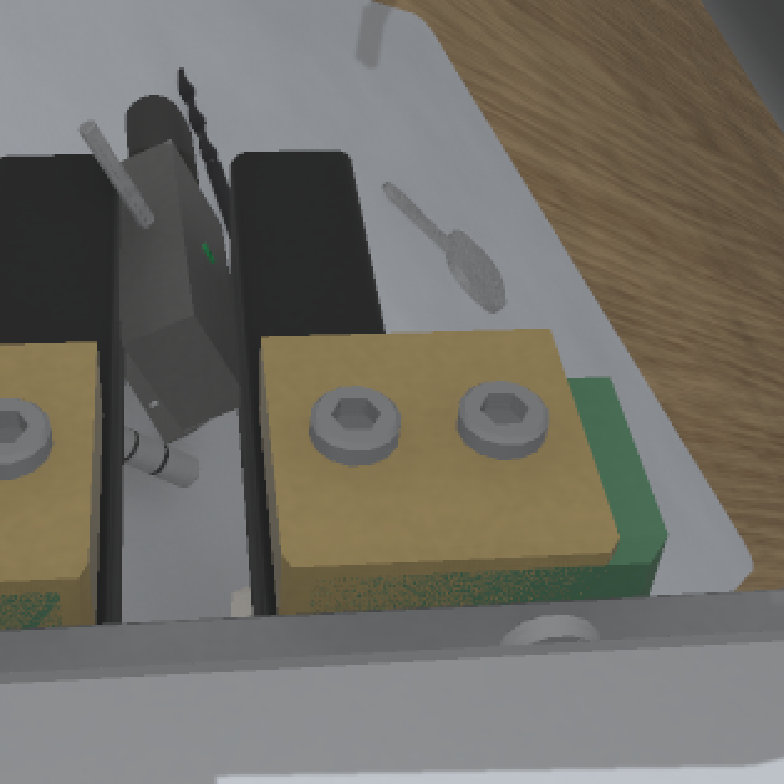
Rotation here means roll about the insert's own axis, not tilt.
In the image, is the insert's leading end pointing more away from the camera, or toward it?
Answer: away
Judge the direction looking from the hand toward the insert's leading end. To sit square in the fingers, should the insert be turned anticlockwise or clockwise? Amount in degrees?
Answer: 25 degrees clockwise
